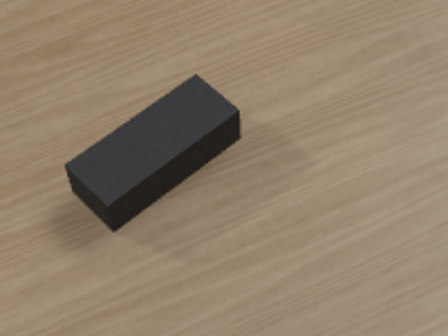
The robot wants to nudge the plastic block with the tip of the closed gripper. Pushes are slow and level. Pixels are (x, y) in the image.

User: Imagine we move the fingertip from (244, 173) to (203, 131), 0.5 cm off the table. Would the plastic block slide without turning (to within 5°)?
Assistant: No.
